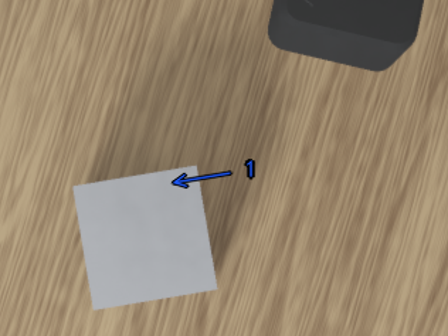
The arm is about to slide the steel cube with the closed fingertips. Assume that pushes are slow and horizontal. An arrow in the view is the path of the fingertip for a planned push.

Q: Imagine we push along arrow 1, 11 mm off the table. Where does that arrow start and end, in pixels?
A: From (229, 173) to (174, 182)

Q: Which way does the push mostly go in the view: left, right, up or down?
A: left

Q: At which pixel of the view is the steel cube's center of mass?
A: (144, 240)

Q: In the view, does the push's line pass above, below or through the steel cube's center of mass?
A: Above it

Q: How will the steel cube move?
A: It slides, and turns counterclockwise by about 15° (seen from above).
